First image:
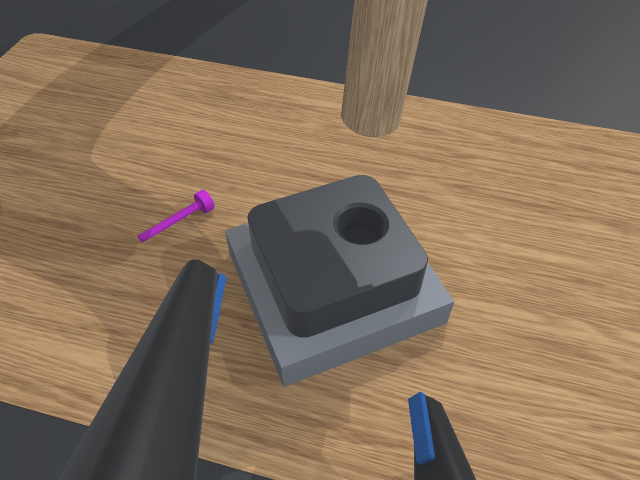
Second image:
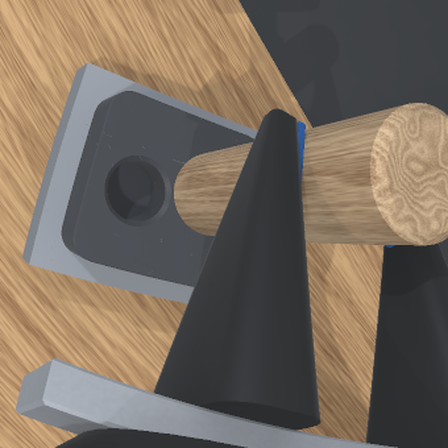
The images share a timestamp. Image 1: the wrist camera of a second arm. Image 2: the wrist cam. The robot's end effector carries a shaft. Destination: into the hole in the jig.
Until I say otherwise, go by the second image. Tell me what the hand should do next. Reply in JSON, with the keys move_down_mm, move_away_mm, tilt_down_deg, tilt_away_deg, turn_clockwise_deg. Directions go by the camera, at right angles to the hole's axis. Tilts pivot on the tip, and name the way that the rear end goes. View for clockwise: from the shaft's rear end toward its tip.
{"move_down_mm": 0.0, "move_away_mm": 0.1, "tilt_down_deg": 2, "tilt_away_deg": 3, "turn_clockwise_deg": 0}
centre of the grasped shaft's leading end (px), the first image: (370, 120)
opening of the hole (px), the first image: (361, 223)
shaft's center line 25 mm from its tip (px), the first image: (378, 72)
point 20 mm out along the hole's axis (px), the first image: (363, 197)
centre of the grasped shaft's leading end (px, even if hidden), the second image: (210, 194)
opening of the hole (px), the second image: (138, 190)
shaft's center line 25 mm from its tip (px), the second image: (245, 191)
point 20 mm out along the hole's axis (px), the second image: (154, 191)
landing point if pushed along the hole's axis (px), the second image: (138, 190)
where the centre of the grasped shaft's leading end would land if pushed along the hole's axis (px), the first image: (361, 223)
